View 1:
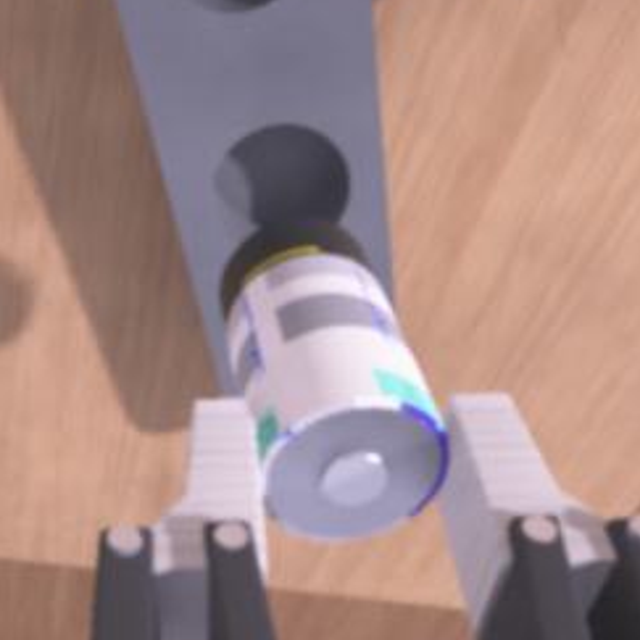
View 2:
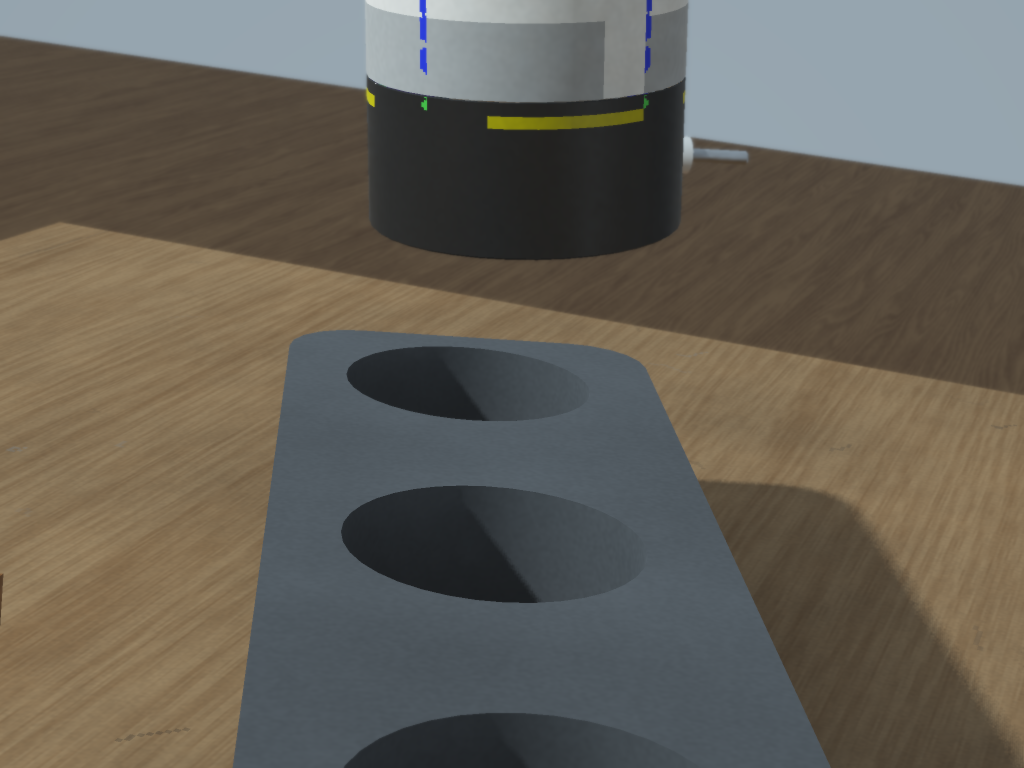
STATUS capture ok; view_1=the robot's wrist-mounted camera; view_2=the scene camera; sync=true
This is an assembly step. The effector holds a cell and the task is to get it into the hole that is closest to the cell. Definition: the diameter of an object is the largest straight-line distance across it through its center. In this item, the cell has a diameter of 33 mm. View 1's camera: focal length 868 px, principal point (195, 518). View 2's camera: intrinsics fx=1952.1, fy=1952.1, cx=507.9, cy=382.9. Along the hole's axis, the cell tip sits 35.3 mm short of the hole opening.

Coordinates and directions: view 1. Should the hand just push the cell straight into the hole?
No. Swing the cell's back end 5° to the left, pivoting on its tip. Shift the cell 3.2 mm toward the viewer. Then slide it straight in.
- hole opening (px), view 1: (280, 193)
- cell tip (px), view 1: (293, 287)
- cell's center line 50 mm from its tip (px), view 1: (340, 434)
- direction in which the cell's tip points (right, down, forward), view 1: [-0.09, -0.71, 0.70]
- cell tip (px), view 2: (524, 220)
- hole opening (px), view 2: (494, 540)
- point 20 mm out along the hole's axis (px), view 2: (510, 366)
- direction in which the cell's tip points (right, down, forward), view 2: [0.00, 0.94, 0.33]
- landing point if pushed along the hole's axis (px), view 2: (496, 529)
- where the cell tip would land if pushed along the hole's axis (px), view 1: (281, 206)
